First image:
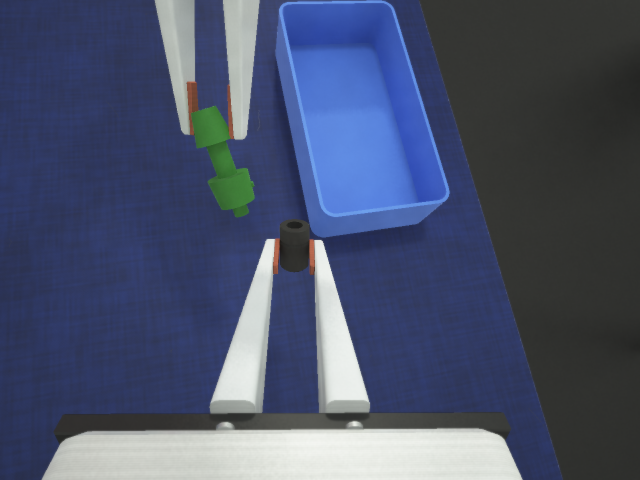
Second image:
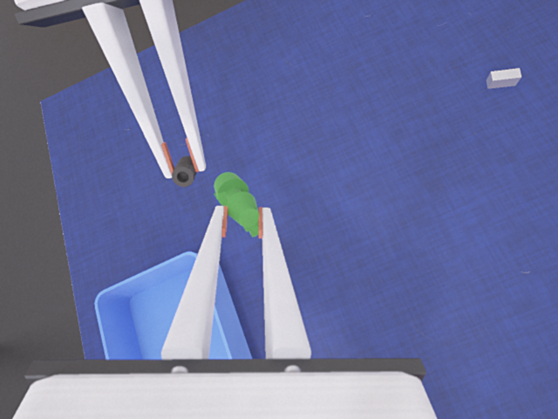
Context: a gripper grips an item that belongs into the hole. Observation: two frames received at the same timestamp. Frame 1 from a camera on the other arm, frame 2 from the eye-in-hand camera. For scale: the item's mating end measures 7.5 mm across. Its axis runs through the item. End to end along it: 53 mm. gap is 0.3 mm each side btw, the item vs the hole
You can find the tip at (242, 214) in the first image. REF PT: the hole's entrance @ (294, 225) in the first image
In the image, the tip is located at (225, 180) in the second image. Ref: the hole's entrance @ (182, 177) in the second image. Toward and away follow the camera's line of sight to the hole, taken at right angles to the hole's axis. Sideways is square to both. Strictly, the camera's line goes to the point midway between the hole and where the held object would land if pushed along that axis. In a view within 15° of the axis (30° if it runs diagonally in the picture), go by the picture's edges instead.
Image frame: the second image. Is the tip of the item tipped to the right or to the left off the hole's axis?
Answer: left

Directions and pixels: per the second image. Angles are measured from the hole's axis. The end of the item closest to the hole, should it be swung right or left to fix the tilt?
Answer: It should be swung right.
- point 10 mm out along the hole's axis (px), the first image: (294, 206)
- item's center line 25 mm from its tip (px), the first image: (224, 167)
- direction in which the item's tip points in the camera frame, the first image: [0.27, 0.89, 0.37]
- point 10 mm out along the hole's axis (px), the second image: (180, 182)
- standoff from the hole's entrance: 0.15 cm
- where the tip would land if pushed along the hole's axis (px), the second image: (225, 180)
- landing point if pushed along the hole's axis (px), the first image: (242, 217)
